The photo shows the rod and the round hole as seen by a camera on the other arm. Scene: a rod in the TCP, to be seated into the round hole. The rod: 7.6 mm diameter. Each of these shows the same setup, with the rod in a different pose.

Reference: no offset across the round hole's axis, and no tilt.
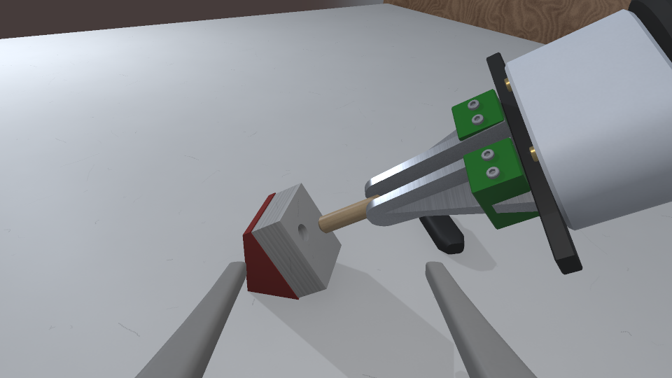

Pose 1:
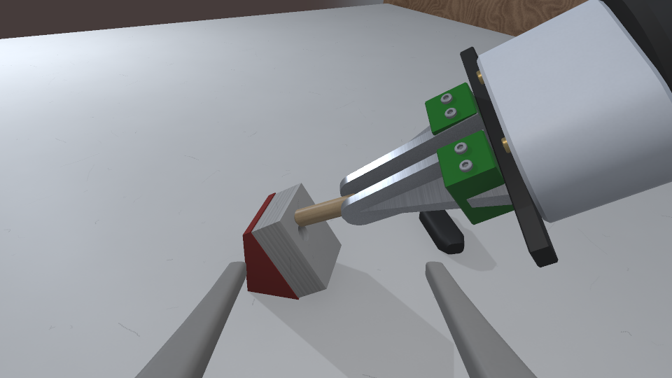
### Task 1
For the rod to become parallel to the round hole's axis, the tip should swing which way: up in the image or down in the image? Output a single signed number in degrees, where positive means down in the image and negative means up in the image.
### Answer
5
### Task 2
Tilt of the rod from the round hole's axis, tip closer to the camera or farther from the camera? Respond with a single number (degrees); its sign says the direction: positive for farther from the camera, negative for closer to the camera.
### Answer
5
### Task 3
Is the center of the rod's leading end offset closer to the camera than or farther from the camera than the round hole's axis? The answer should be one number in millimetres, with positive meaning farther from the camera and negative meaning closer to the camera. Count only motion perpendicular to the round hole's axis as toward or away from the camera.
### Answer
-5.6
